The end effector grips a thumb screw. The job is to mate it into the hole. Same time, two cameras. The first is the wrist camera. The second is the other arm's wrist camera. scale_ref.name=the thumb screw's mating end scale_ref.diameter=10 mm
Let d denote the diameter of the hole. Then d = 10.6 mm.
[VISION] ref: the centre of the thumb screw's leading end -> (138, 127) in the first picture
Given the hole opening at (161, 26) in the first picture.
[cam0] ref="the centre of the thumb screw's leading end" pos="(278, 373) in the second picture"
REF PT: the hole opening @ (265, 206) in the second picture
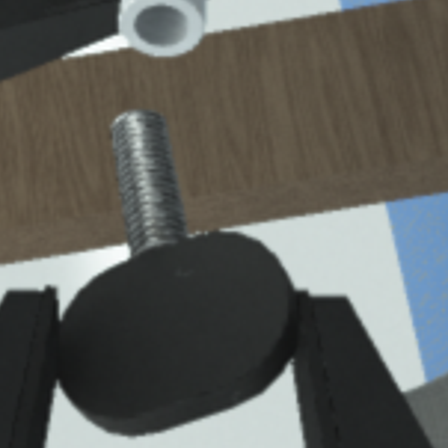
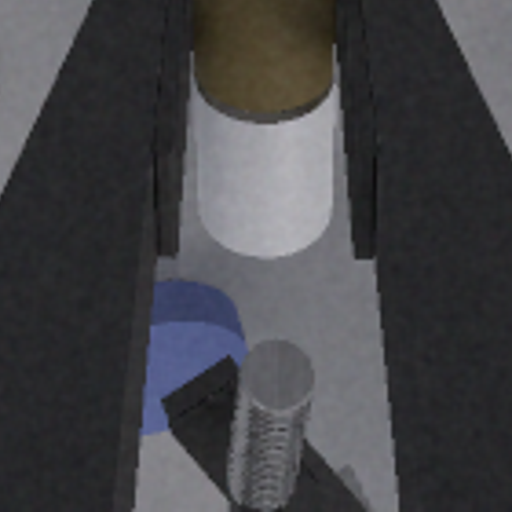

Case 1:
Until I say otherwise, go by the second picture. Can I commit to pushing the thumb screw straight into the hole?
No. Swing the thumb screw's rear end 5° to the right and 10° toward the viewer, pivoting on its tip. Shift the thumb screw 1.6 mm to the left and 2.0 mm away from the viewer. Then push it straight in.
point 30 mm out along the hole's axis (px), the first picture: (152, 143)
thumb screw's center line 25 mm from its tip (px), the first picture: (159, 244)
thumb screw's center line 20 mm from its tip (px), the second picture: (265, 449)
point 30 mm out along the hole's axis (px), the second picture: (265, 375)
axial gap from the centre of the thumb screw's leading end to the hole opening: 27.1 mm
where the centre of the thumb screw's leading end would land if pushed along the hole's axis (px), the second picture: (278, 219)
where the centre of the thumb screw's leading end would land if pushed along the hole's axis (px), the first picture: (148, 22)

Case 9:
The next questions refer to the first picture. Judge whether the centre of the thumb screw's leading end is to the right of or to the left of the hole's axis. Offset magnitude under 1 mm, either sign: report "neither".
left

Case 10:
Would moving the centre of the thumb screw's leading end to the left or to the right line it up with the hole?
right
